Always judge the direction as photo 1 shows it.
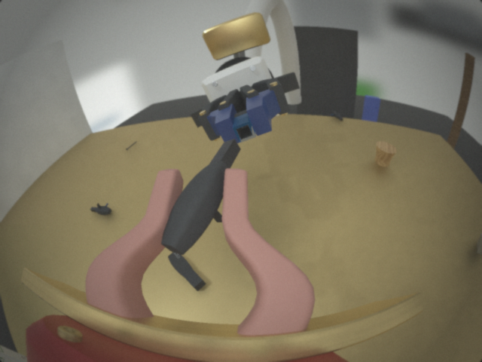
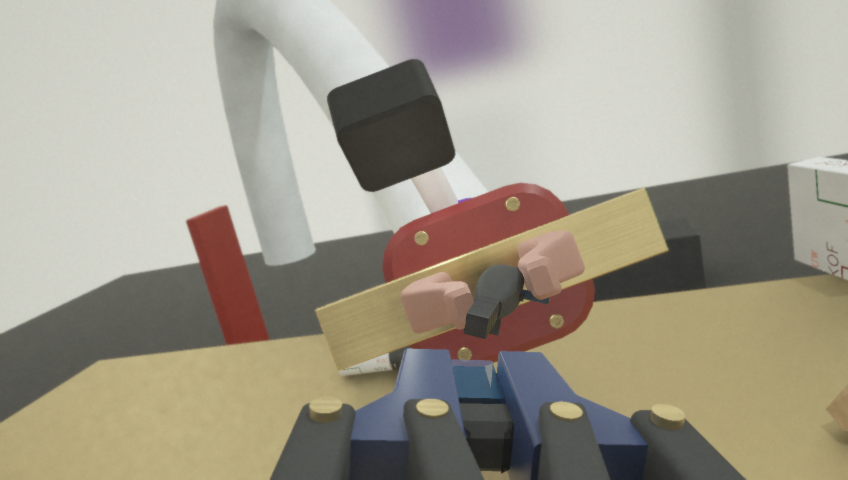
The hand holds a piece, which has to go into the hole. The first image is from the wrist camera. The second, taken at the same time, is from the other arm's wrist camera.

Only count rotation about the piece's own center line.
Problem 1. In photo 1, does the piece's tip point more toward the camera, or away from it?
away

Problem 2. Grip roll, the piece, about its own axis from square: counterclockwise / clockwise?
counterclockwise

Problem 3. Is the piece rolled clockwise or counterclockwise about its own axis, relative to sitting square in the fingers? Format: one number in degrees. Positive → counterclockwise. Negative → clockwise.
30
